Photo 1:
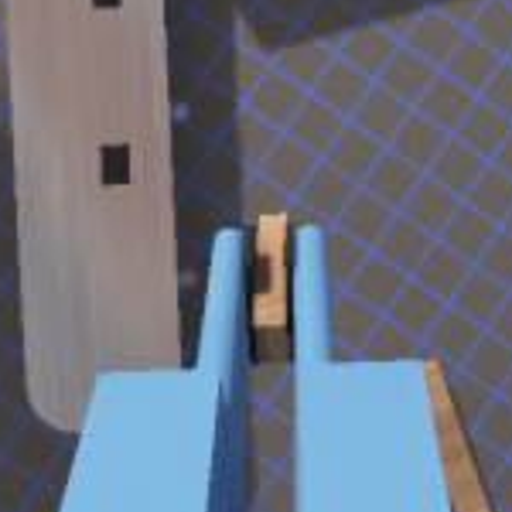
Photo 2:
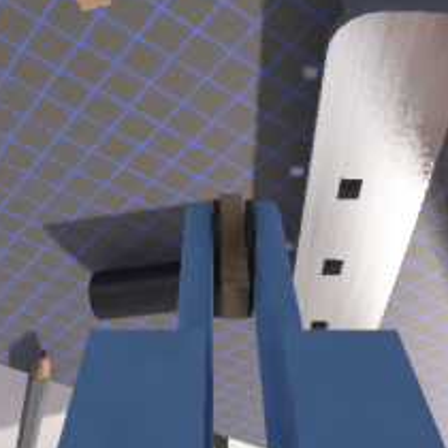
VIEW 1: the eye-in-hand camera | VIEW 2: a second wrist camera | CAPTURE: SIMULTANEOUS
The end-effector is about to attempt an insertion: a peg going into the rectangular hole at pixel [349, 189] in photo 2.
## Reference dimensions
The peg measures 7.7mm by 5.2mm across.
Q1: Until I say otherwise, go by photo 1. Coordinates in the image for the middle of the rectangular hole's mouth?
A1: (115, 164)

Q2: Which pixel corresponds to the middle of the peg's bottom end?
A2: (273, 231)

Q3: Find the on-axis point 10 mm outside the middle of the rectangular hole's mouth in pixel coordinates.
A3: (107, 163)

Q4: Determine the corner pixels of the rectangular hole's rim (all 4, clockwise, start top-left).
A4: (99, 145), (128, 143), (130, 184), (101, 185)

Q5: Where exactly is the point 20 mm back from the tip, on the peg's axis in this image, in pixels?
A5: (272, 279)

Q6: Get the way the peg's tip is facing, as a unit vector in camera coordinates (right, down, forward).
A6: [-0.04, -0.44, 0.90]

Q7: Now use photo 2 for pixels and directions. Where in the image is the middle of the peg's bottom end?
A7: (230, 206)

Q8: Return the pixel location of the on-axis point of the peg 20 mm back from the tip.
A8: (232, 245)

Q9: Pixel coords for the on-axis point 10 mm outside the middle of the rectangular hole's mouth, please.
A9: (353, 216)

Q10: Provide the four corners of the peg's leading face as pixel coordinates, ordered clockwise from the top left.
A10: (219, 192), (241, 192), (240, 220), (219, 220)

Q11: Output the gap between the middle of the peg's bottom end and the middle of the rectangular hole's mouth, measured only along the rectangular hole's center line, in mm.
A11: 20.3

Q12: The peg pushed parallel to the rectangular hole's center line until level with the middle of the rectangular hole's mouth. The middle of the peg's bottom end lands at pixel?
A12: (230, 148)

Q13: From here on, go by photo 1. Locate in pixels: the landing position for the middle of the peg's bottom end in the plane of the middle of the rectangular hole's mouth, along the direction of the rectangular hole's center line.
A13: (274, 229)

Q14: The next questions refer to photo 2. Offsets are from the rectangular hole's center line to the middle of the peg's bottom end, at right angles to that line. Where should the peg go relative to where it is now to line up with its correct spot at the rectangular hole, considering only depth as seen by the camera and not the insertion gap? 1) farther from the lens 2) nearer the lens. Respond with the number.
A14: 1

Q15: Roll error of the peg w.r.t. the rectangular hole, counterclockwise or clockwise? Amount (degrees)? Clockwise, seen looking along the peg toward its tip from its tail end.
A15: 0 degrees

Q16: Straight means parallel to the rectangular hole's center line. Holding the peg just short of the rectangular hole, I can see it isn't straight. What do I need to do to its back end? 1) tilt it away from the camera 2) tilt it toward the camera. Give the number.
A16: 1

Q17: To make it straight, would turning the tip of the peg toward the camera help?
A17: Yes

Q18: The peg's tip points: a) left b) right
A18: a

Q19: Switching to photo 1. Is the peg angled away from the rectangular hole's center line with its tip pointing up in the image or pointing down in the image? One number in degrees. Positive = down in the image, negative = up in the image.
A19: -24

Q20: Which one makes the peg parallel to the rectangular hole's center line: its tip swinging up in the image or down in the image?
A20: down
